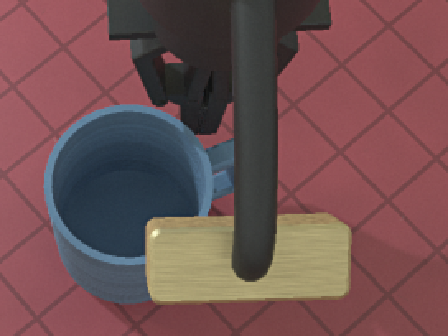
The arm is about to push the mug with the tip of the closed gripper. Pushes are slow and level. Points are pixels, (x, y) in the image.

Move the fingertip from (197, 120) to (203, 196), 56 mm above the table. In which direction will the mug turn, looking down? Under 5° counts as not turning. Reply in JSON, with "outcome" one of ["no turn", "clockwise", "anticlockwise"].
{"outcome": "clockwise"}
